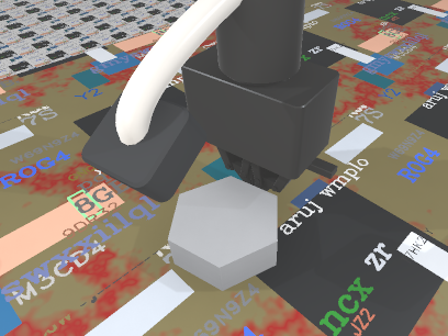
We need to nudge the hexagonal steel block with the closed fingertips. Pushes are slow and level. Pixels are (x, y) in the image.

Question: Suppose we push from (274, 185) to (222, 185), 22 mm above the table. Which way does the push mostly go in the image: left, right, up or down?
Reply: left

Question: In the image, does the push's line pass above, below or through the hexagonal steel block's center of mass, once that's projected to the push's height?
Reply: Above it

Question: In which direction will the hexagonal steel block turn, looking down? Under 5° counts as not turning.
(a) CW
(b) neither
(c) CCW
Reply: c
